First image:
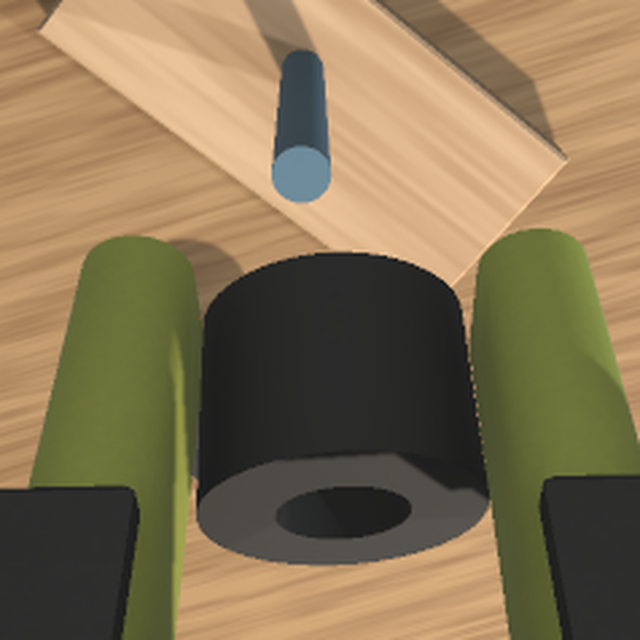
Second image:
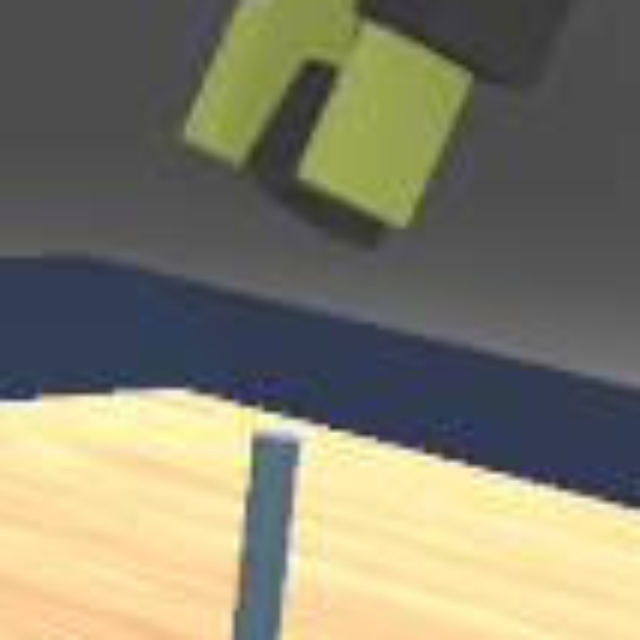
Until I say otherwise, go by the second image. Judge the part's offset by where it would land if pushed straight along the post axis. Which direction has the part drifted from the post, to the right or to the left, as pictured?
It has drifted to the right.

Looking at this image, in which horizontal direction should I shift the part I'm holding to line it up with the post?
To the left.

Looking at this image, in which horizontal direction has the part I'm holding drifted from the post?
To the right.

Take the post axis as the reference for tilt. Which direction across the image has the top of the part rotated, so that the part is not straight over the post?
Right

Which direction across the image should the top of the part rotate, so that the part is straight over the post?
Left

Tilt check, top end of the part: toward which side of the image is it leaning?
Right

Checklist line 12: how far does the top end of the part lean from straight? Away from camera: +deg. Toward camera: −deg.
19°

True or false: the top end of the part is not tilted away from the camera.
False

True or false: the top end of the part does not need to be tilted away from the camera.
True

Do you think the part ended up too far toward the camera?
No

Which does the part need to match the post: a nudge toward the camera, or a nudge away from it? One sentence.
It needs a nudge toward the camera.

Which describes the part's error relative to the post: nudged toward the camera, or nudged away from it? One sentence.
It's nudged away from the camera.
